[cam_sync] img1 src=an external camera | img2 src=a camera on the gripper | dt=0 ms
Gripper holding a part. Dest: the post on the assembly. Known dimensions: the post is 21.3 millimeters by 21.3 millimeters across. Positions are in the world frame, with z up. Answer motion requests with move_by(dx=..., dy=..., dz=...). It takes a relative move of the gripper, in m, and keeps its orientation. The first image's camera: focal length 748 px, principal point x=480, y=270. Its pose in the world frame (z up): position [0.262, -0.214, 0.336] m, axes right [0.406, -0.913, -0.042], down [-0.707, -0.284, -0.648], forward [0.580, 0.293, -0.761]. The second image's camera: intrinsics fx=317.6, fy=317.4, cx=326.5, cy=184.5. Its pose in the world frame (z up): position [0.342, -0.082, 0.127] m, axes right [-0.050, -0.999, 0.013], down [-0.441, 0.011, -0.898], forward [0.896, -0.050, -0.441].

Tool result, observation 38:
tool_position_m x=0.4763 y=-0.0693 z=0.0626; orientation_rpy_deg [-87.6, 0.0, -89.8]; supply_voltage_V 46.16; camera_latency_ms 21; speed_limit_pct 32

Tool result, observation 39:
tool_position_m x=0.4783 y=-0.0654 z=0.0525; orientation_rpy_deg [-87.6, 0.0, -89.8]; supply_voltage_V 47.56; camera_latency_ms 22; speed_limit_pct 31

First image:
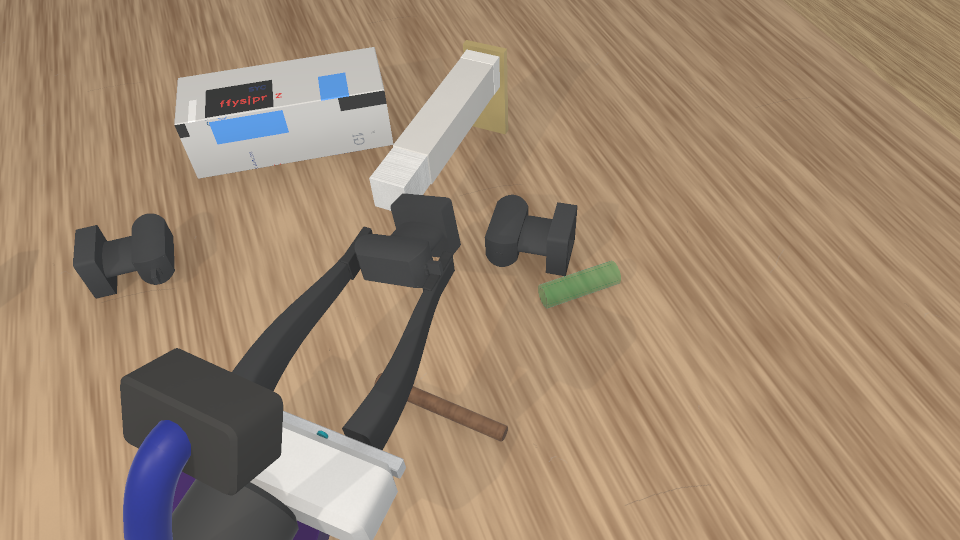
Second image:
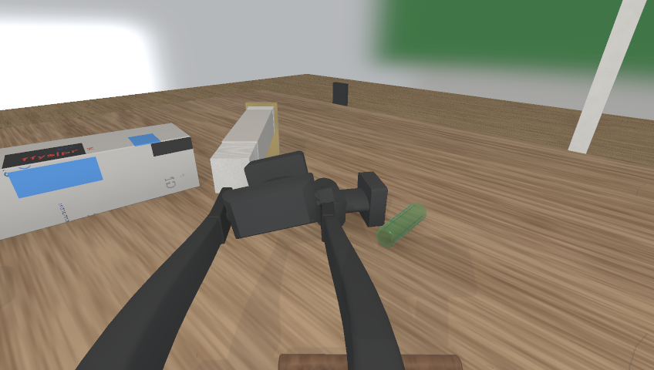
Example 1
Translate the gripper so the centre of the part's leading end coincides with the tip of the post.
move_by(dx=0.0058, dy=0.0288, dz=0.0014)

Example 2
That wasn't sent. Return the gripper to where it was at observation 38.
move_by(dx=-0.0020, dy=-0.0039, dz=0.0101)

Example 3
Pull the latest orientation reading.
[-87.6, 0.0, -89.8]
